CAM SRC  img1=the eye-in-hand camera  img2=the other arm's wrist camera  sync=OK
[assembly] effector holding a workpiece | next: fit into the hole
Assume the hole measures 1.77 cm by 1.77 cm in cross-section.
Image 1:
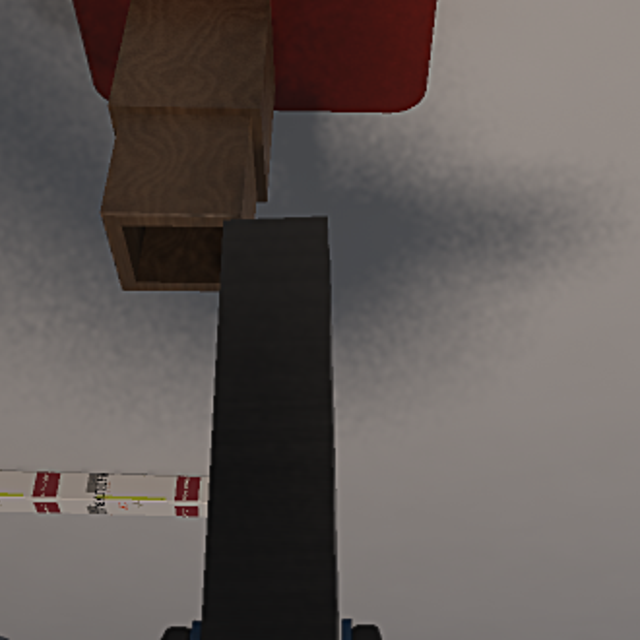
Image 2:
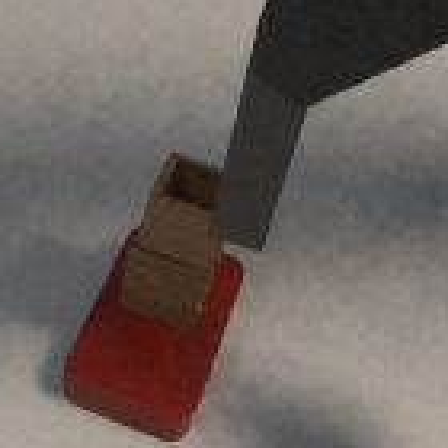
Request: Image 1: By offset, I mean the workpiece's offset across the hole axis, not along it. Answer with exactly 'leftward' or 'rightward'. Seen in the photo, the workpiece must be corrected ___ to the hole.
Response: leftward
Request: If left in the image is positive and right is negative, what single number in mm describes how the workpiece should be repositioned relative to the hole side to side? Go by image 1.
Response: +16.7 mm
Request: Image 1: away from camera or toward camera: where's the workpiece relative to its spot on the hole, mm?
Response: toward camera, 20.1 mm
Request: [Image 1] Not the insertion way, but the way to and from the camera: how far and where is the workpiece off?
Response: 20.1 mm too close to the camera
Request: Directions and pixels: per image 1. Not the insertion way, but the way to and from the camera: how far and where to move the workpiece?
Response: 20.1 mm farther from the camera
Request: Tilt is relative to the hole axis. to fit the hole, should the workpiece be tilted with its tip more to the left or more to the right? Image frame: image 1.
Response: right
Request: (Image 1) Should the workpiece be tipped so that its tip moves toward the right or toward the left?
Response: Its tip should move toward the right.
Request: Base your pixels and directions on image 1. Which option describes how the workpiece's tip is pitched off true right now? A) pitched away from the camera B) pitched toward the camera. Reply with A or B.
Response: B
